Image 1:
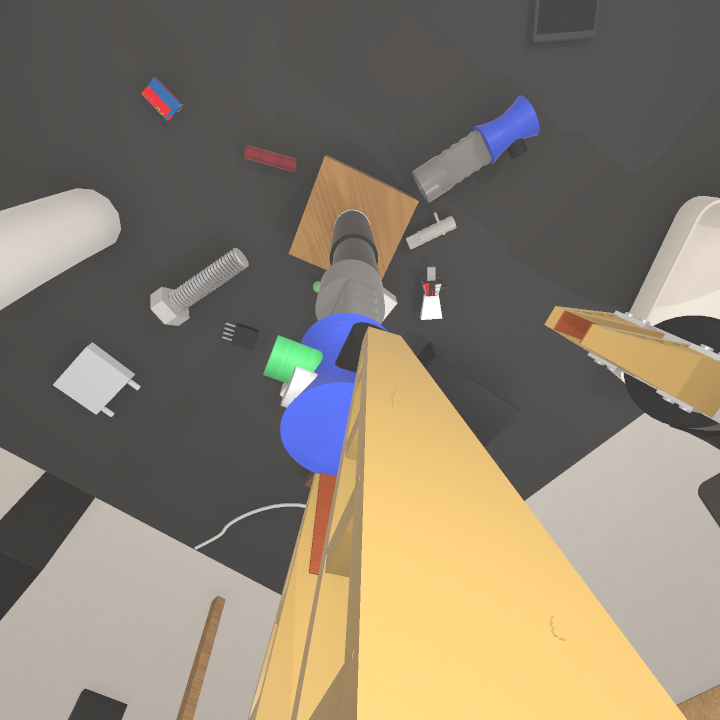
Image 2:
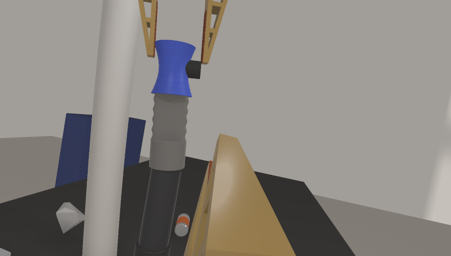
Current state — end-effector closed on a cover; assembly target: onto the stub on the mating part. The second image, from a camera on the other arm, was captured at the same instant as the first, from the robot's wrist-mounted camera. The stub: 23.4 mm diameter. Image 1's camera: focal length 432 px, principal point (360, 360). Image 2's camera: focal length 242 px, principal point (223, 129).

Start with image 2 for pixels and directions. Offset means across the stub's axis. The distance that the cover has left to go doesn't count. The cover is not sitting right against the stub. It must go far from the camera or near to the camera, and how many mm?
Near to the camera, by 2 mm.
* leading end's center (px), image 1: (351, 289)
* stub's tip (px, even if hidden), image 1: (355, 290)
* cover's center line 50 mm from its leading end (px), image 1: (348, 346)
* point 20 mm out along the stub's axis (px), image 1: (356, 305)
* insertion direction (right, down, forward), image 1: [-0.02, -0.44, 0.90]
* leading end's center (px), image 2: (167, 166)
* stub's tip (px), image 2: (166, 169)
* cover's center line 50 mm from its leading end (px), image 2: (171, 103)
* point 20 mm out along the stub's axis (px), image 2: (170, 144)
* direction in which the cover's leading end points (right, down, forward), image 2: [-0.08, 0.99, 0.07]
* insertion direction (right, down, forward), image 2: [-0.18, 0.98, 0.04]
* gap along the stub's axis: 2 mm
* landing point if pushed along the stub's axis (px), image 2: (166, 168)
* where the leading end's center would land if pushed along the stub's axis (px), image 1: (351, 288)

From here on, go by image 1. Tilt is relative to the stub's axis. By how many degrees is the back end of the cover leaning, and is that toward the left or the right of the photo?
2°, toward the left.

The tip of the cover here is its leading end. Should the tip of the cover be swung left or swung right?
It should be swung left.

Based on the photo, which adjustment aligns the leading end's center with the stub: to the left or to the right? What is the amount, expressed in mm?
right, 2 mm

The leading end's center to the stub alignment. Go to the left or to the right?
right
